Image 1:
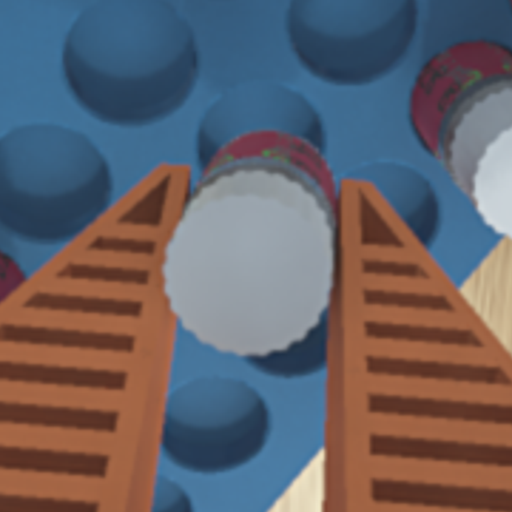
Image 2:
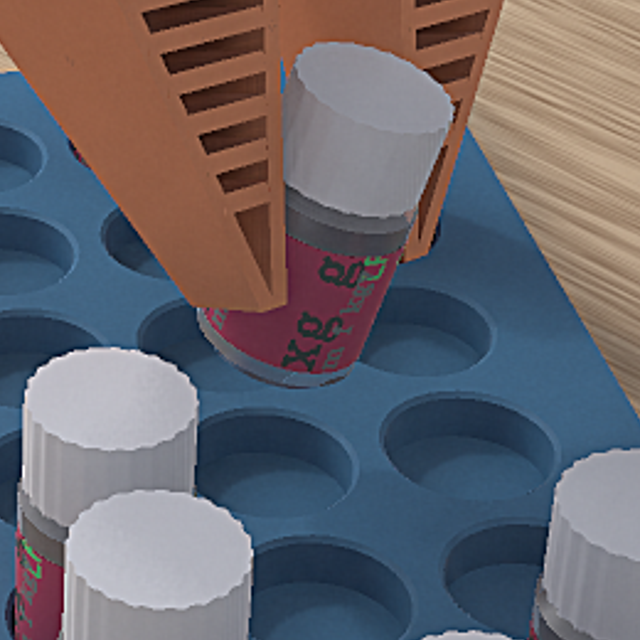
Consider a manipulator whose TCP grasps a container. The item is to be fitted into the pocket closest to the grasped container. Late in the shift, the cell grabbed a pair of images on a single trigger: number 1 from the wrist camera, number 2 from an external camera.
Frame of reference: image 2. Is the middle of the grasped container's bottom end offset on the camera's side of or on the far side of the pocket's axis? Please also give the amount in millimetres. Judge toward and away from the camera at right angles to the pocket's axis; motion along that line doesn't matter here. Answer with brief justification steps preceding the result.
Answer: Image 2: leading end at [271, 346], pocket at [268, 461]
Image 1: leading end at [269, 191], pocket at [260, 143]
Let g be the gap along the axis, d the offset away from image 2's camera, and s the offset to the right in image 2
s ≈ -0.7 mm
In image 2 it looks 14.4 mm out along the axis: 0.79 g + 0.61 d = 14.4
In image 1 it looks -0.4 mm across the axis (right is positive): -0.9 d - 0.43 s = -0.4
Solving: g = 17.6 mm, d = 0.8 mm
Answer: far side, 0.8 mm
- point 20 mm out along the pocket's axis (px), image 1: [272, 192]
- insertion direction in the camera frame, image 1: [-0.10, -0.36, 0.93]
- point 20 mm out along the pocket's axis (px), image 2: [278, 334]
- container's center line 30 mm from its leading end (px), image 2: [348, 152]
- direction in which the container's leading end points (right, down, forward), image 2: [-0.24, 0.82, 0.52]
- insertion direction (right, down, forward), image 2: [0.01, 0.85, 0.52]
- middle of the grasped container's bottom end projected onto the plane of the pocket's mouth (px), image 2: [263, 457]
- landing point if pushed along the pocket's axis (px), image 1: [259, 149]
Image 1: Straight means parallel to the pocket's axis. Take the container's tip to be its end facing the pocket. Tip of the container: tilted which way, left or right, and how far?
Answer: 7° to the right
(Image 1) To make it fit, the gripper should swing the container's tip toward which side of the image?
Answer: Left
